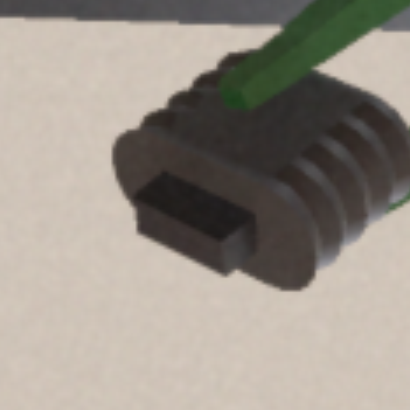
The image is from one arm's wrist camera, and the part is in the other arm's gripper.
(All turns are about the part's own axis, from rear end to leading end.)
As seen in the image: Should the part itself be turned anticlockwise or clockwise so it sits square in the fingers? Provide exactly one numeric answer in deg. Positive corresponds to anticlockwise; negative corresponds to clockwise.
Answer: 23
